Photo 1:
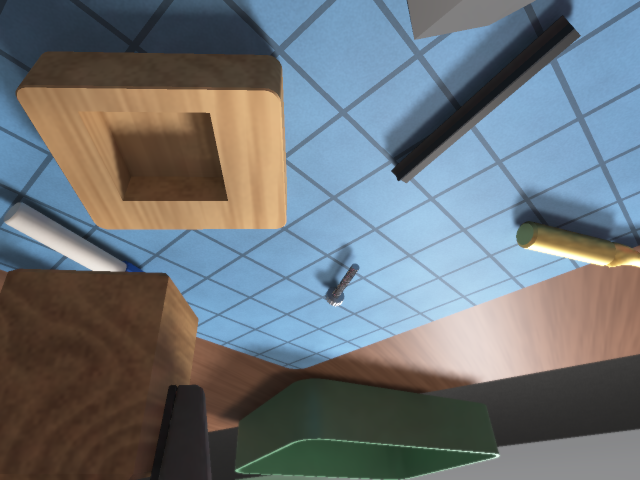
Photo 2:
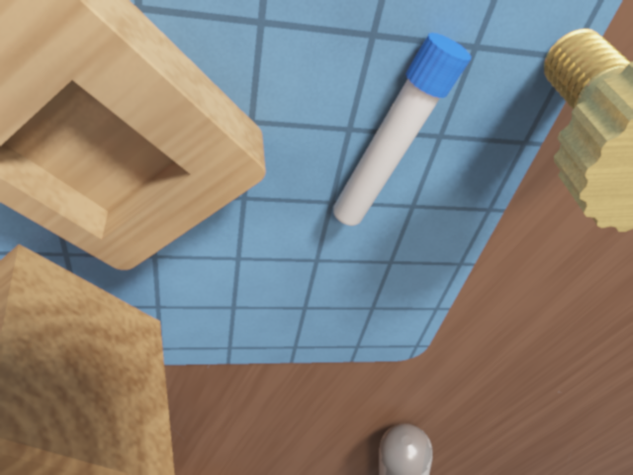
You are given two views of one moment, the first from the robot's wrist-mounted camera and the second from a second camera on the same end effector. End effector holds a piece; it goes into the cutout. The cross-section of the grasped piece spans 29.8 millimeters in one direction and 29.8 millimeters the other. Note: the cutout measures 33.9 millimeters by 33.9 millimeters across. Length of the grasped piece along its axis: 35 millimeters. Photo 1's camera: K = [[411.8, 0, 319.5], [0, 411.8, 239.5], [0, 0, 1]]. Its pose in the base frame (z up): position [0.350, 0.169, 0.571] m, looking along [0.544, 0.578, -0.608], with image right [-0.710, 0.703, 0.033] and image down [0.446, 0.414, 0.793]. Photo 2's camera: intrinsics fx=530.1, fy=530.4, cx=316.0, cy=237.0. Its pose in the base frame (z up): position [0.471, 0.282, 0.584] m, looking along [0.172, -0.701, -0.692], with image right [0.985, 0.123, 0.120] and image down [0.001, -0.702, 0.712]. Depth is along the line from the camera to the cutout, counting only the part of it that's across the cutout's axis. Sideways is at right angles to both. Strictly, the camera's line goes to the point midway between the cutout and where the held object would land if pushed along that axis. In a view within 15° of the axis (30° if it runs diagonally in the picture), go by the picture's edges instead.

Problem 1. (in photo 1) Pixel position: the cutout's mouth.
[161, 161]

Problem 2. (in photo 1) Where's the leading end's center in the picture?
[119, 294]

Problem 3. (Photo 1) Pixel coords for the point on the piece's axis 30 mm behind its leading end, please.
[84, 443]

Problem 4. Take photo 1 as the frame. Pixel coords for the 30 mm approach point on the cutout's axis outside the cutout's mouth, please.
[137, 242]

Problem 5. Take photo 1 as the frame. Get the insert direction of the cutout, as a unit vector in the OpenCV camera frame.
[-0.03, -0.79, 0.61]

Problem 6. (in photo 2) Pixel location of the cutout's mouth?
[88, 169]

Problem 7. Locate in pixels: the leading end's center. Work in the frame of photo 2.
[40, 329]

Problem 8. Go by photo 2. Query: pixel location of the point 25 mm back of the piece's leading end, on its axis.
[24, 455]

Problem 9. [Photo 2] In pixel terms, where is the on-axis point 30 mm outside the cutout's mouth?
[62, 262]

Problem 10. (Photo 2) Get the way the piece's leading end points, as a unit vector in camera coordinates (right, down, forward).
[-0.28, -0.62, 0.73]

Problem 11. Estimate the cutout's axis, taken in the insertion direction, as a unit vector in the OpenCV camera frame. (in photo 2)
[-0.12, -0.71, 0.69]

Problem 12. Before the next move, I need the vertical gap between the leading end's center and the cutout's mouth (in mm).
45.6 mm

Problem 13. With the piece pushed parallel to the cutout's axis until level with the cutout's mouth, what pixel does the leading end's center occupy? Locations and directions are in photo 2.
[85, 172]

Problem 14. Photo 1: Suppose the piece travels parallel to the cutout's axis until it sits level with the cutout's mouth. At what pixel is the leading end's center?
[160, 157]

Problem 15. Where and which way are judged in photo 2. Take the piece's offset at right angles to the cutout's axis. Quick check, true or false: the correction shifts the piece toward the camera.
True

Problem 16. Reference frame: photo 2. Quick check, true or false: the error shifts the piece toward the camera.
False

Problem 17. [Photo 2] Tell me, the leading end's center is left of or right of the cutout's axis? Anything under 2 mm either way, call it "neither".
neither

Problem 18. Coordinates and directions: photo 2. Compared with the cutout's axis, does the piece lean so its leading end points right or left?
left

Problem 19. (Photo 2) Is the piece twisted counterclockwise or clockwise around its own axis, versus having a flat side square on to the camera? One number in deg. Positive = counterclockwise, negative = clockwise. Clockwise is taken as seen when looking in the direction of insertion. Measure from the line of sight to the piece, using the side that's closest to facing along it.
-32.6

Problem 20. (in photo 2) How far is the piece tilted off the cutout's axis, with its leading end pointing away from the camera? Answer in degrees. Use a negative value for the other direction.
8.9

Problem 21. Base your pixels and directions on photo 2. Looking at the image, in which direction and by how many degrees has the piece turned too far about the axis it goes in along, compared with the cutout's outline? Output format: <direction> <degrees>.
clockwise 1.8
